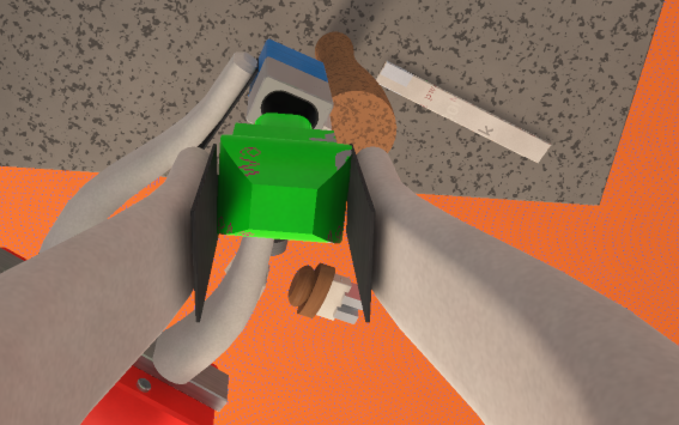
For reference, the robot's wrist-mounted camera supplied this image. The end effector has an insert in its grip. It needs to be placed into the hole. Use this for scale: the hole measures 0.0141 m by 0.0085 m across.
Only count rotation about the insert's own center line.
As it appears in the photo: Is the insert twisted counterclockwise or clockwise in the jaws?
Clockwise
